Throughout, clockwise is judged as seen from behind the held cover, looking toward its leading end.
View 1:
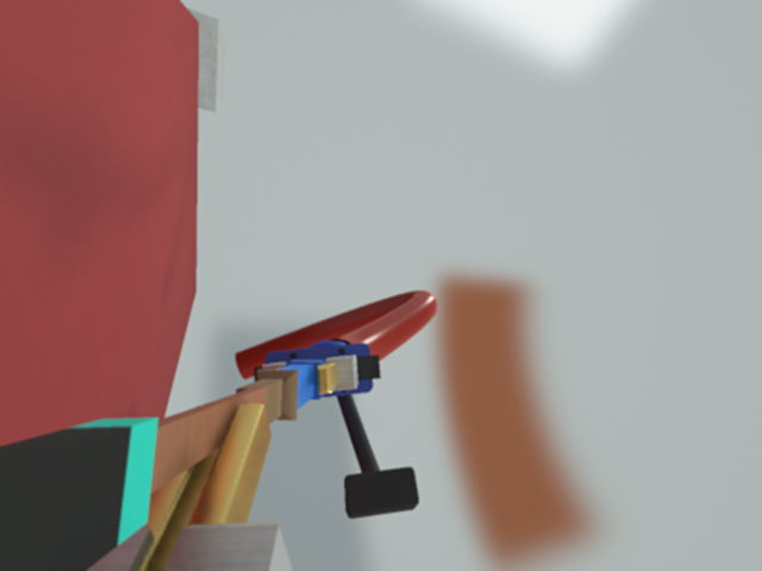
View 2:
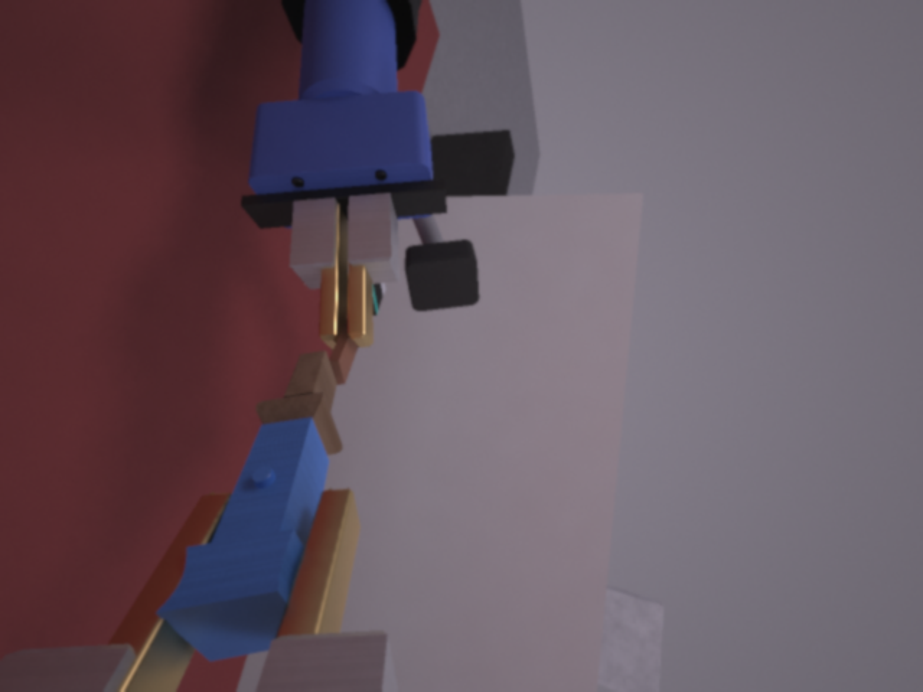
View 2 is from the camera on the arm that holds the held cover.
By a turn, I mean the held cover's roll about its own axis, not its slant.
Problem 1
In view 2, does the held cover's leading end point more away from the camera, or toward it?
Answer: away
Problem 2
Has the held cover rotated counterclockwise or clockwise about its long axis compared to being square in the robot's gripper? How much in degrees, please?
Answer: 5° counterclockwise
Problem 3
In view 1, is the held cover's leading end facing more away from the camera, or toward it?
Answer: toward
